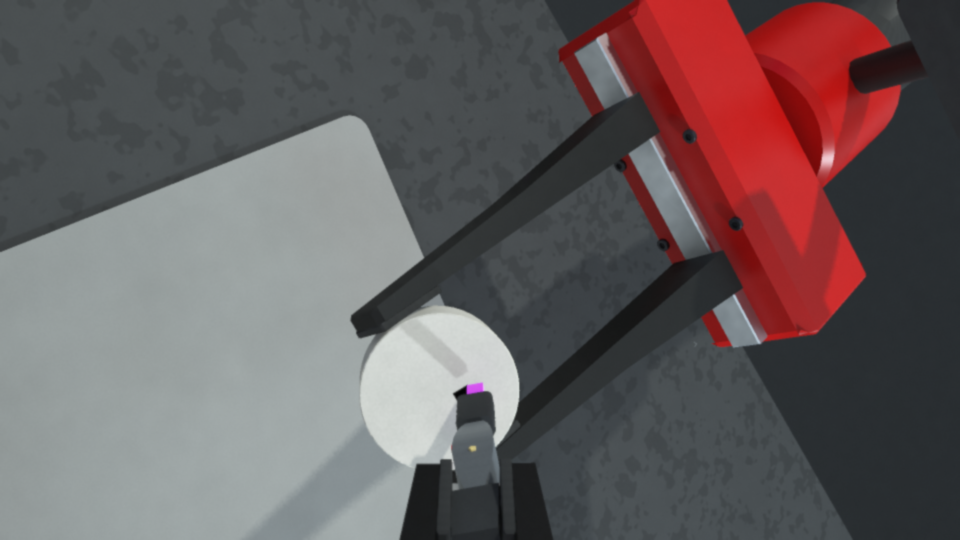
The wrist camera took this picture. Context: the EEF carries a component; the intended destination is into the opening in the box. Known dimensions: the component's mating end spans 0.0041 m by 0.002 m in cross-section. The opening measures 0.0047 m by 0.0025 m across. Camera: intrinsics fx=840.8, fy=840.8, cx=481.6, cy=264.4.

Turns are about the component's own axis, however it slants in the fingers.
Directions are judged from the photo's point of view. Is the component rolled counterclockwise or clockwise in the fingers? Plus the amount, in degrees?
10° counterclockwise
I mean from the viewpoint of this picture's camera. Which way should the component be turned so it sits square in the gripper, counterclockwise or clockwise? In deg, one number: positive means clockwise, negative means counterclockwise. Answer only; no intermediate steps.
10
